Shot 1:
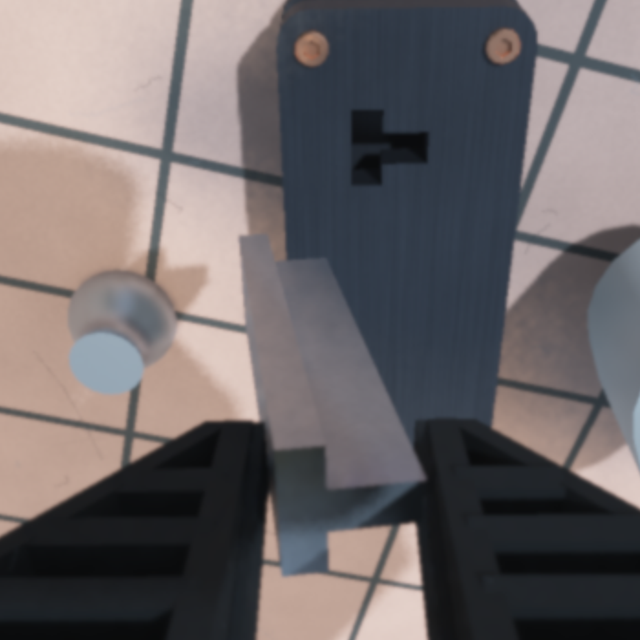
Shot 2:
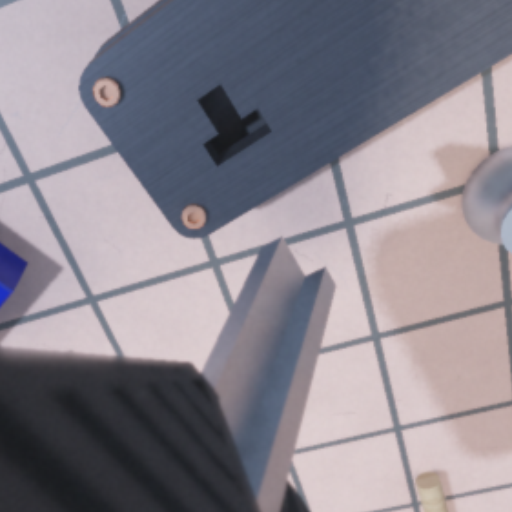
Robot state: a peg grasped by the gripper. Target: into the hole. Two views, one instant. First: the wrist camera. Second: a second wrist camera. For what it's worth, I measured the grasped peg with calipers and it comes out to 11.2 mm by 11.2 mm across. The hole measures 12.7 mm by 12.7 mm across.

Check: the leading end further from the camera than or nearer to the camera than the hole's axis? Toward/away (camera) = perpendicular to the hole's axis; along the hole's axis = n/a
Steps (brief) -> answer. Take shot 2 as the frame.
Shot 2: leading end at (289, 270), hole at (226, 121)
Shot 1: leading end at (284, 274), hole at (389, 148)
Let g be the gap along the axis, d the offset away from shot 2's camera, and s the offset to the right in shot 2
s ≈ 9.9 mm
In shot 2 it looks 21.6 mm out along the axis: 0.28 g + 0.95 d - 0.12 s = 21.6
In shot 1 it looks 13.5 mm out along the axis: 0.35 g - 0.58 d + 0.74 s = 13.5
Solving: g = 38.6 mm, d = 12.6 mm
So: further
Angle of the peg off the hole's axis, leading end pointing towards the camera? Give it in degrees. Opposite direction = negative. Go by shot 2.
-3
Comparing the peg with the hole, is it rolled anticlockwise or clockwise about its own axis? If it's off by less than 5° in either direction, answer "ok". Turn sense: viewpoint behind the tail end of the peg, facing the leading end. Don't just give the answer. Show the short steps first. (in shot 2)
Across its leading end, its midline runs from (272, 241) to (305, 298)
Matched to the hole, that would run from (272, 241) to (305, 298)
So it's rolled about 0°
So: ok
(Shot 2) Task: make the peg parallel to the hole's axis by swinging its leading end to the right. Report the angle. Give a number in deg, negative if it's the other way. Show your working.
Leading end at (289, 270)
30 mm back along its center line: (250, 372)
If it were straight, that would be at (301, 382)
The difference has a component of 50.9 px to the left
At about 7.92 px/mm, that's 50.9 / 7.92 = 6.4 mm
Its tail end leans asin(6.4 / 30) = 12° that way, so its leading end points to the right
So: -12
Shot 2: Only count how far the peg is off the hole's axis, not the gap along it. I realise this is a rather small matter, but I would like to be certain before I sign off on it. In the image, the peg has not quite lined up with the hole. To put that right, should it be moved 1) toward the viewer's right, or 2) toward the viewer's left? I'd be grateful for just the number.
2
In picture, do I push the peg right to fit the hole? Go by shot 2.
No
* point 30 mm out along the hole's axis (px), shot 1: (400, 226)
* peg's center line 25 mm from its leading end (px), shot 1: (305, 347)
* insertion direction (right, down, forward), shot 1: [0.01, -0.59, 0.81]
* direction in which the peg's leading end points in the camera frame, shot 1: [-0.14, -0.44, 0.89]
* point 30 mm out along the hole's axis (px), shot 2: (223, 178)
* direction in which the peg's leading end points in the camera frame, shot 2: [0.25, -0.59, 0.77]
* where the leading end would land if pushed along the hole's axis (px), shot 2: (279, 181)
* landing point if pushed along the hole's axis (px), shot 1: (294, 165)
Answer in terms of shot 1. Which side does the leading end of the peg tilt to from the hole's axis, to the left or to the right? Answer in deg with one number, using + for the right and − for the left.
-8
